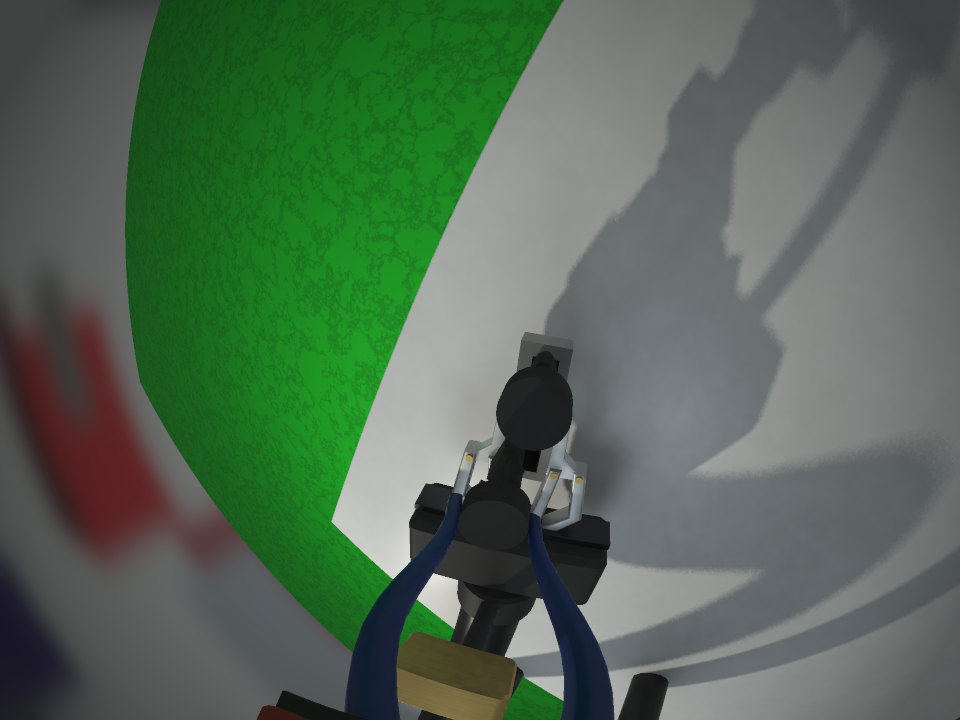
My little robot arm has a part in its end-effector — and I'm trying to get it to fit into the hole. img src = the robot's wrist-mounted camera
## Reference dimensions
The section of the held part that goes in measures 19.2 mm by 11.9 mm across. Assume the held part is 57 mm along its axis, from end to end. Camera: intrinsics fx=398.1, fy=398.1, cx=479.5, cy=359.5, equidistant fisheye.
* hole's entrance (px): (527, 455)
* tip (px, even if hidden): (508, 452)
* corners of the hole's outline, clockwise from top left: (519, 438), (541, 442), (535, 471), (514, 467)
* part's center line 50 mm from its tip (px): (494, 515)
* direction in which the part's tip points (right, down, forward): [0.18, -0.39, 0.90]
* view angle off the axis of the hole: 33 deg
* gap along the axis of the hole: 1 mm
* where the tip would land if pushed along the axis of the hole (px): (509, 451)

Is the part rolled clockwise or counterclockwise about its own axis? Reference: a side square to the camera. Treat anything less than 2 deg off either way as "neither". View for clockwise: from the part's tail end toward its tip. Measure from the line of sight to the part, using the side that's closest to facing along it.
clockwise

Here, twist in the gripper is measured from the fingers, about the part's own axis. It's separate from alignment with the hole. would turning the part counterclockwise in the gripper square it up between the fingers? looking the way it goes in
yes

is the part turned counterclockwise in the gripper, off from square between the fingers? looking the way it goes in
no

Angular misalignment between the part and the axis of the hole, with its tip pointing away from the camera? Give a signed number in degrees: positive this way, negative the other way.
-4

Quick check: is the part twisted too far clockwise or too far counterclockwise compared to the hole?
clockwise

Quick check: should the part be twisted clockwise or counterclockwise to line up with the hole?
counterclockwise

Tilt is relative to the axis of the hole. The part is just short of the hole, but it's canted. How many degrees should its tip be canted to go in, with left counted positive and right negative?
-3°
